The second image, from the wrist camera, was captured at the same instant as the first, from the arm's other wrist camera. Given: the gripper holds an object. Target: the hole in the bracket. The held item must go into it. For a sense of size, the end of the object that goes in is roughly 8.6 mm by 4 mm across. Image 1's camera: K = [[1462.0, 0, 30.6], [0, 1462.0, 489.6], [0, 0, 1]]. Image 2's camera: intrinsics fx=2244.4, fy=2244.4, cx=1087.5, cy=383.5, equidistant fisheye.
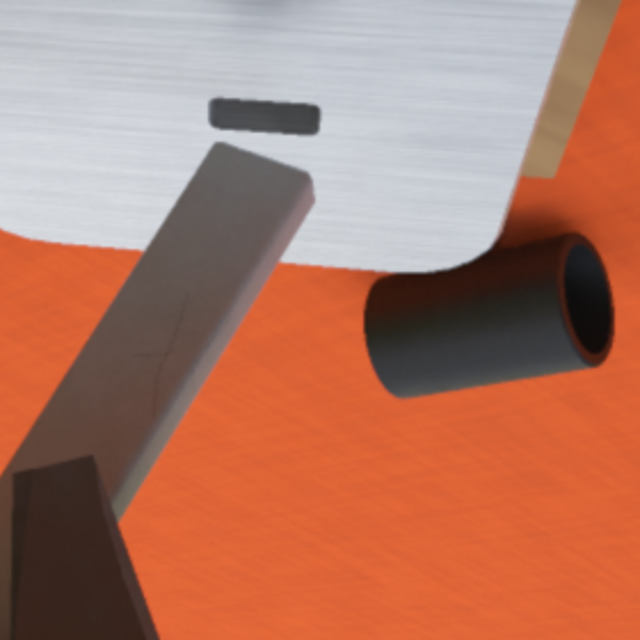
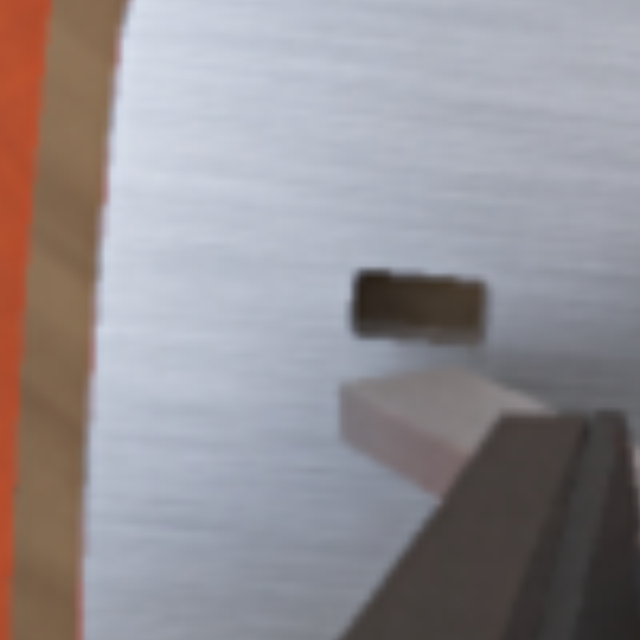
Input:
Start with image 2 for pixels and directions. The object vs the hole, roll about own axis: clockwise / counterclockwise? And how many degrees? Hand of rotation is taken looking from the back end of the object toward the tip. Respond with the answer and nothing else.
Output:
Counterclockwise, 7.9 deg
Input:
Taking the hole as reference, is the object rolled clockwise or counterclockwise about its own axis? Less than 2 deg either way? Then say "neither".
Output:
Counterclockwise
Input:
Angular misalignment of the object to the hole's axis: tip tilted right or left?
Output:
Left
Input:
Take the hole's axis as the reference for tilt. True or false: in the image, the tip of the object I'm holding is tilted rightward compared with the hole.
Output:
False
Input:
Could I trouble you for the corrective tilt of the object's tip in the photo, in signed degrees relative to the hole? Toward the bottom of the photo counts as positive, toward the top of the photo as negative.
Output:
+3.0°
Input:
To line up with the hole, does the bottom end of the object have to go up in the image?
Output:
Yes
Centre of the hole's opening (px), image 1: (264, 117)
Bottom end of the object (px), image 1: (267, 168)
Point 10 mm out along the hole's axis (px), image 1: (249, 223)
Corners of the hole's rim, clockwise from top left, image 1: (207, 96), (322, 104), (319, 136), (208, 128)
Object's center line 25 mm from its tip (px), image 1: (100, 433)
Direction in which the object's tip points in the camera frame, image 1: [0.52, -0.82, 0.23]
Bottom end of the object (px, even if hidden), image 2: (399, 403)
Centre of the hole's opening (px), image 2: (419, 308)
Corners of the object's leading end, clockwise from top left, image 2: (341, 387), (454, 372), (456, 419), (344, 435)
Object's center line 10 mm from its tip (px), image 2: (467, 439)
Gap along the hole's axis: 8 mm
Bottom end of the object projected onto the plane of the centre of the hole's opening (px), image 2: (397, 380)
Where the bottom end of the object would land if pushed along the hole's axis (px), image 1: (278, 81)
